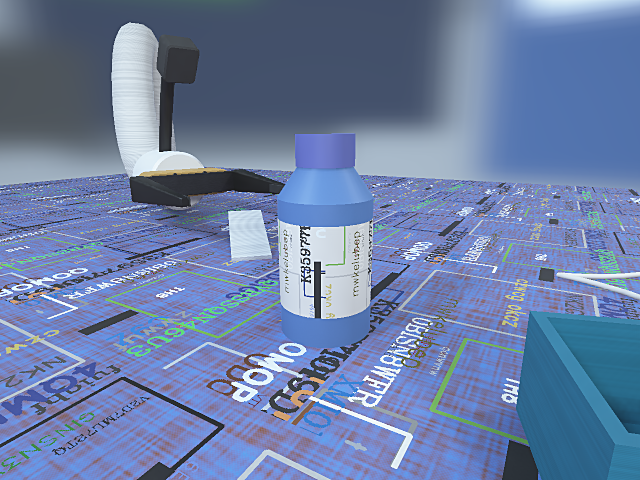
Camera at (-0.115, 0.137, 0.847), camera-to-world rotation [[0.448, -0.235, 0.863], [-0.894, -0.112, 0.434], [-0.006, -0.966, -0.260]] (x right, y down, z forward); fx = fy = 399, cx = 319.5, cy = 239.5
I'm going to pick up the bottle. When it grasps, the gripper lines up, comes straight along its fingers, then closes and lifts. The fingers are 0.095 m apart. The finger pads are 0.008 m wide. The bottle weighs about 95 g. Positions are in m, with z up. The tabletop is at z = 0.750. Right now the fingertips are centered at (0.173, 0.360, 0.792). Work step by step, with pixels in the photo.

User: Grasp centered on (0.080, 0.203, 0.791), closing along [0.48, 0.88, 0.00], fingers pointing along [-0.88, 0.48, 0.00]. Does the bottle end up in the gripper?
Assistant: Open fingertips: (321, 225) and (447, 264)
Their height above the table: 0.041 m
Way in: clear.
Between the pads: nothing. They close 0.006 m short of it.
Answer: No.
